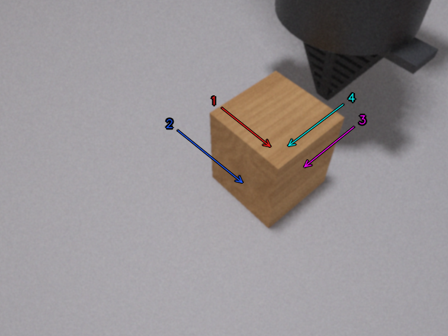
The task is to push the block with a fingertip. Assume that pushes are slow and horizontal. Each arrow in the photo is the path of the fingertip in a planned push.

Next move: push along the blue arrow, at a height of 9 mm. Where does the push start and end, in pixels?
From (177, 130) to (242, 182)

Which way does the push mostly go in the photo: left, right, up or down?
right

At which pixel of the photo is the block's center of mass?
(272, 150)

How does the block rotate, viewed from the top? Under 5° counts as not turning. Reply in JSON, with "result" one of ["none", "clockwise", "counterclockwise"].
{"result": "counterclockwise"}
